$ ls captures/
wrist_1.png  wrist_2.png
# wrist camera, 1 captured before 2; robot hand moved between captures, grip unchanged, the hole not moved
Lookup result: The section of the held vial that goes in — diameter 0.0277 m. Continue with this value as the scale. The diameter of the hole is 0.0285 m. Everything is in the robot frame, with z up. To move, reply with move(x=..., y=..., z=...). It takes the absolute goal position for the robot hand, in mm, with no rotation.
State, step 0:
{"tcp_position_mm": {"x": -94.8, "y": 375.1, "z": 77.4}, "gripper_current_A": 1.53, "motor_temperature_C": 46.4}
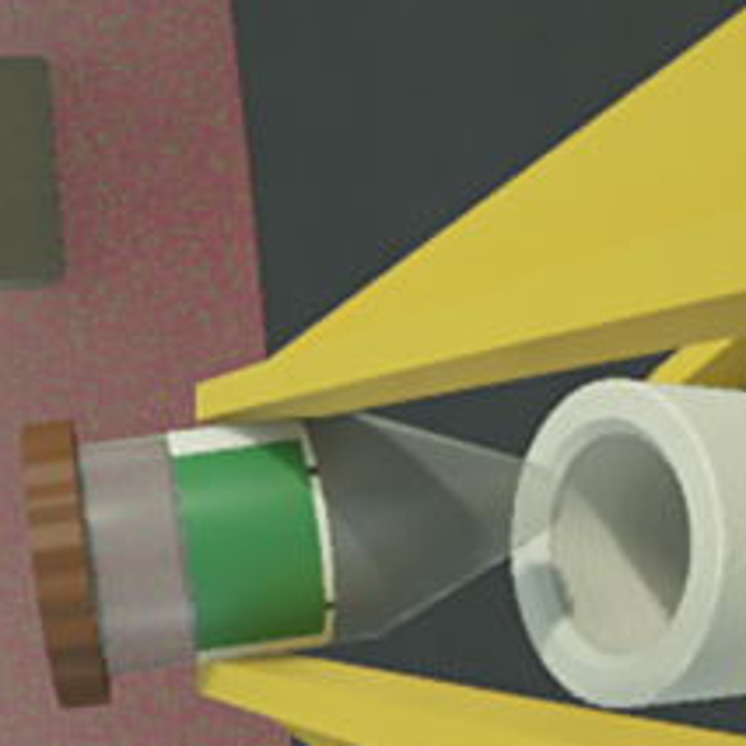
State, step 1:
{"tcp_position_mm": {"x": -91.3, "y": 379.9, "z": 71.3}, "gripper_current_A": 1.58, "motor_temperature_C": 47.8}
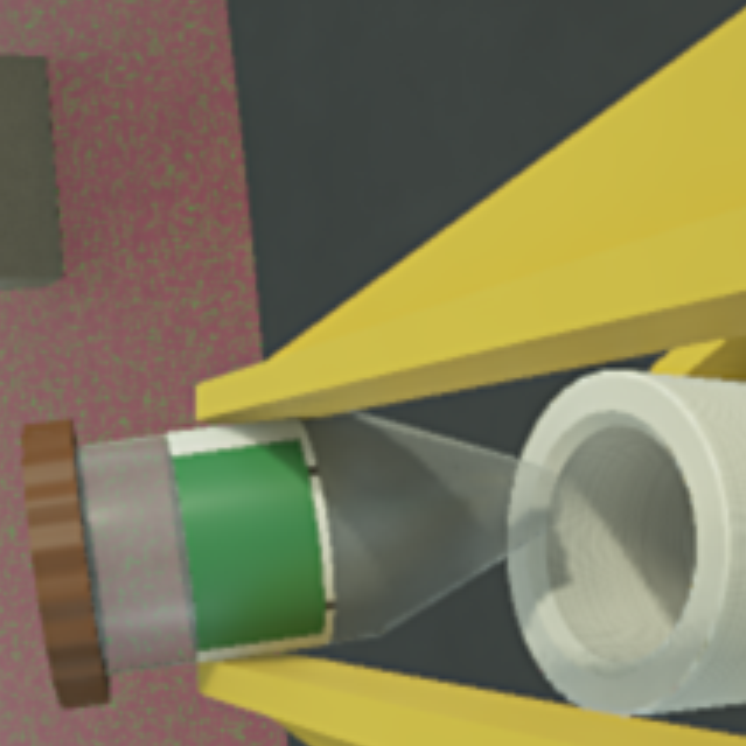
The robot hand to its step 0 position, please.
move(x=-94.8, y=375.1, z=77.4)
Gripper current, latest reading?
1.58 A
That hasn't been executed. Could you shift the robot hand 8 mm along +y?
move(x=-91.3, y=387.9, z=71.3)
